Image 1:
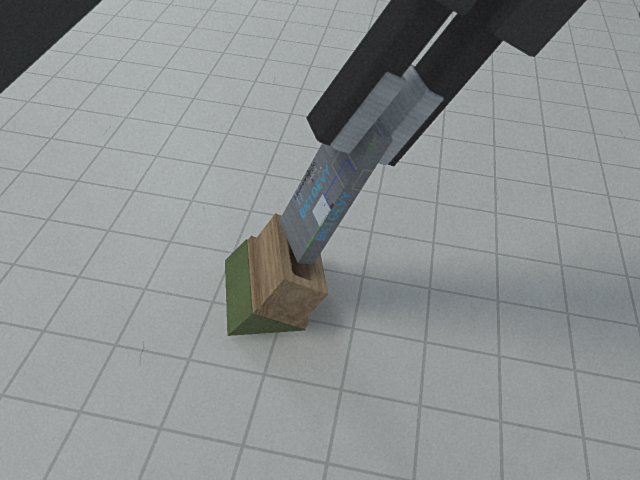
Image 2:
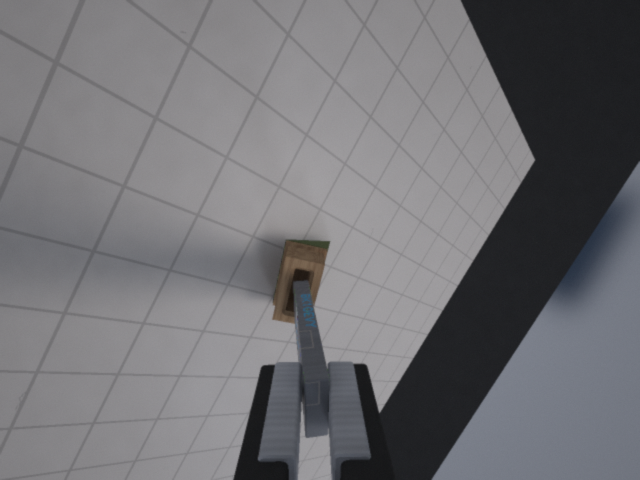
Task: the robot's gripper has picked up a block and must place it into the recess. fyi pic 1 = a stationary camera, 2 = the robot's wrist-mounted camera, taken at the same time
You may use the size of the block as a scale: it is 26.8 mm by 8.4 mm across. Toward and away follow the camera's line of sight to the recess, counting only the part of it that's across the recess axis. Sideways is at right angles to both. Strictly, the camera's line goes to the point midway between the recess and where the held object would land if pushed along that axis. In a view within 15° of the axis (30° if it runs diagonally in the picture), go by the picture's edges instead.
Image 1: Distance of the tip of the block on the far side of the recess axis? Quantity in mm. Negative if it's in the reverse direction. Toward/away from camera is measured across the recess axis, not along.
1.8
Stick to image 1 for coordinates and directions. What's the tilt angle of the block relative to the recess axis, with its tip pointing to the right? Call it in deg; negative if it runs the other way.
7
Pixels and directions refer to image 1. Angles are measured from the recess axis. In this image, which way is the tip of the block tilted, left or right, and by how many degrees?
Right, 7 degrees
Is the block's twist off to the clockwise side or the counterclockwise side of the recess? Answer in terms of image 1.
counterclockwise
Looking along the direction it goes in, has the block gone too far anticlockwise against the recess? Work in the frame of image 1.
Yes
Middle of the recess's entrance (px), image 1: [300, 252]
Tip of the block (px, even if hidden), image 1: [295, 242]
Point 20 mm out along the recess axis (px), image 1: [326, 222]
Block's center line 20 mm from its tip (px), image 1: [315, 209]
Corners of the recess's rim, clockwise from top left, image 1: [288, 227], [306, 234], [313, 278], [295, 272]
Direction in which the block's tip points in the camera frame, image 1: [-0.44, 0.70, 0.57]
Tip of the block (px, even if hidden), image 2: [301, 301]
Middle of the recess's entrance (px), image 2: [297, 293]
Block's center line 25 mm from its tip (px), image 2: [305, 329]
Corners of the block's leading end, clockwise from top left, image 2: [294, 281], [307, 280], [307, 319], [295, 320]
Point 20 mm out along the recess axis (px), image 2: [295, 312]
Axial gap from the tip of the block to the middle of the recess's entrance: 1.2 mm
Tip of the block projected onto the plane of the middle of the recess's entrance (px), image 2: [301, 300]
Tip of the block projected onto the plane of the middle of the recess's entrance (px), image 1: [294, 243]
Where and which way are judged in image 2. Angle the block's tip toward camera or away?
away
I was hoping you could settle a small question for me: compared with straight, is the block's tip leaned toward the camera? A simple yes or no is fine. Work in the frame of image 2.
Yes
